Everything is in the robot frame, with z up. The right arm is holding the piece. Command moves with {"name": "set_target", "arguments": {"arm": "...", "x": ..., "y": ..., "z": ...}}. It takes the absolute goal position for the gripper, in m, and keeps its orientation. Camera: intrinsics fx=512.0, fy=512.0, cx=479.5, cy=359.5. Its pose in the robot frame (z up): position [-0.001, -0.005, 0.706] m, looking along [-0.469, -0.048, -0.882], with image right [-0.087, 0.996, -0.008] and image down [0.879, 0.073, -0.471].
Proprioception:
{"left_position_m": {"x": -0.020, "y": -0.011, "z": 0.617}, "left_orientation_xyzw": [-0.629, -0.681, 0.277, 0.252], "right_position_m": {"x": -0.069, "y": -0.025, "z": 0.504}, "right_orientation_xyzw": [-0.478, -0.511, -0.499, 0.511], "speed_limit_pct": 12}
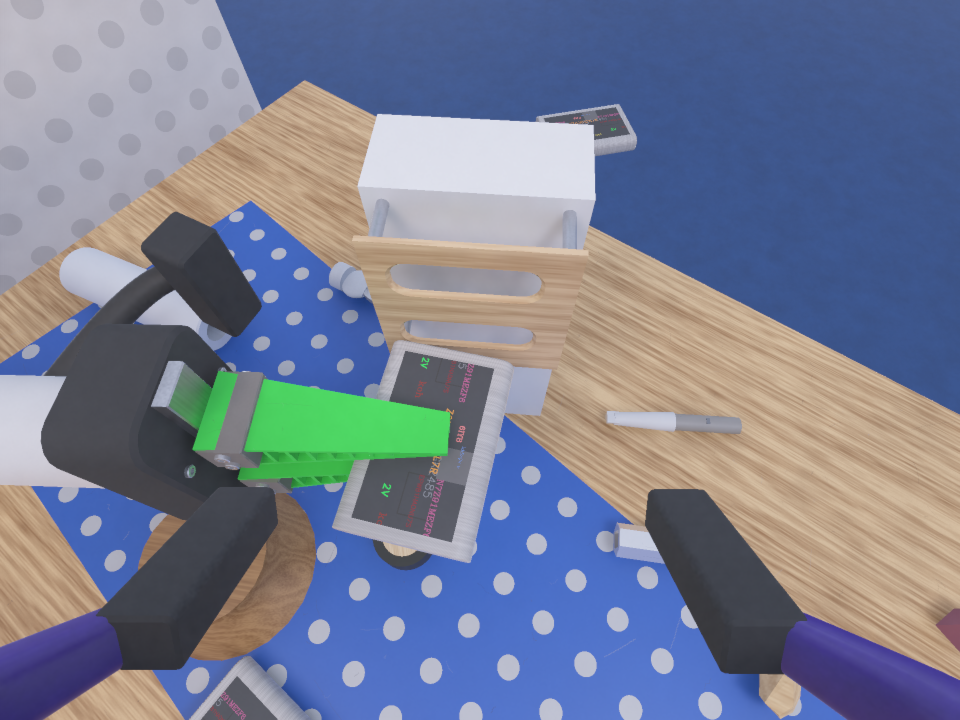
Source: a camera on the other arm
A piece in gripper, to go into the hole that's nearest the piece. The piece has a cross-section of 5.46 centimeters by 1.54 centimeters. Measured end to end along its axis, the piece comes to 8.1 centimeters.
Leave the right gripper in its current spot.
{"name": "set_target", "arguments": {"arm": "right", "x": -0.069, "y": -0.025, "z": 0.504}}
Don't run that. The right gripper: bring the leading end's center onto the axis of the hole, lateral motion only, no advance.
{"name": "set_target", "arguments": {"arm": "right", "x": -0.069, "y": -0.019, "z": 0.512}}
